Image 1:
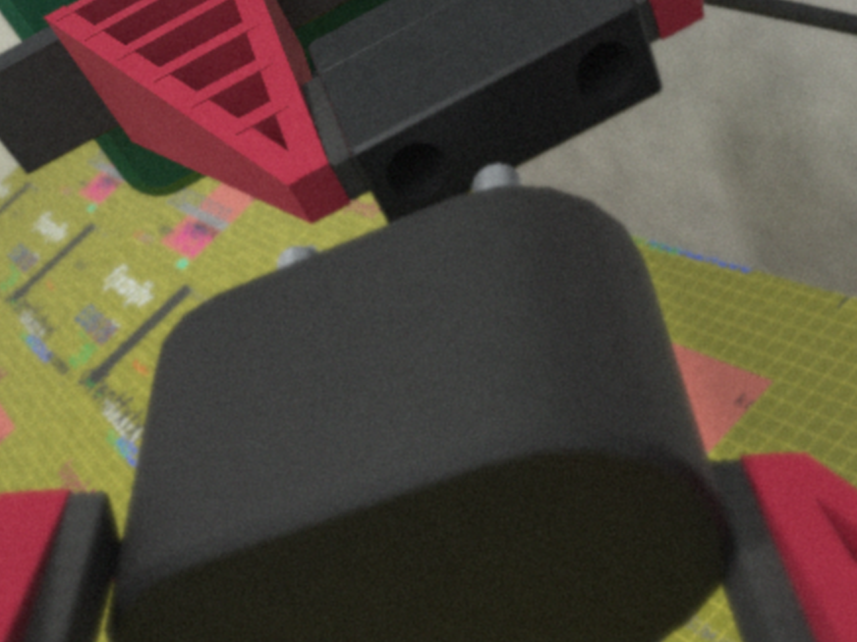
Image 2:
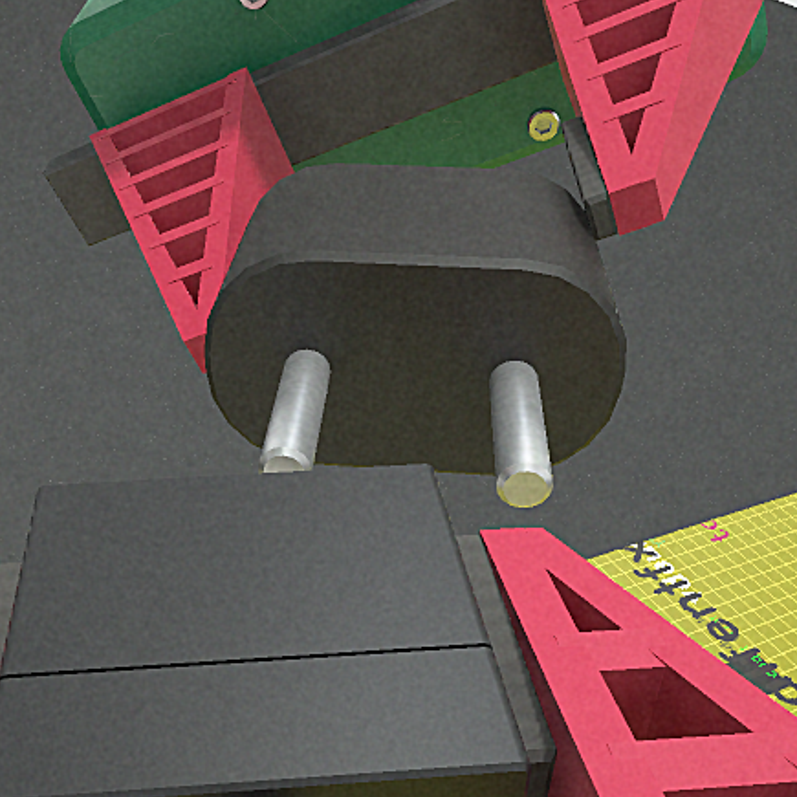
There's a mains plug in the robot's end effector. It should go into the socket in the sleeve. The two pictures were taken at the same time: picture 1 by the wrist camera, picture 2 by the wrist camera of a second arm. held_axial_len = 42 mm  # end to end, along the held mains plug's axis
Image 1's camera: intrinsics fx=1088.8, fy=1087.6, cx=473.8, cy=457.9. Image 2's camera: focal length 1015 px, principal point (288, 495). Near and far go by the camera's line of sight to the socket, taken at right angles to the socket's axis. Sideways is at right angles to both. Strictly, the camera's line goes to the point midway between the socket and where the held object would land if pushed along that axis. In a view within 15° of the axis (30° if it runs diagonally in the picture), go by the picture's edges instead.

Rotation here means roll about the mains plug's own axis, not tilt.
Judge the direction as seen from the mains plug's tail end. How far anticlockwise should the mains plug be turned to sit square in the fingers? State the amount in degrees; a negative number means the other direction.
-23.0
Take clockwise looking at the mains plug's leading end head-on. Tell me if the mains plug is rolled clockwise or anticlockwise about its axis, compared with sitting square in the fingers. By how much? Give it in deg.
Clockwise, 23.0 deg
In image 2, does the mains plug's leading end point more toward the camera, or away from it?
Toward
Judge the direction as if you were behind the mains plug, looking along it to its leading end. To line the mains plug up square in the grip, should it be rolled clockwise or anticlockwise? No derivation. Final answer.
Clockwise
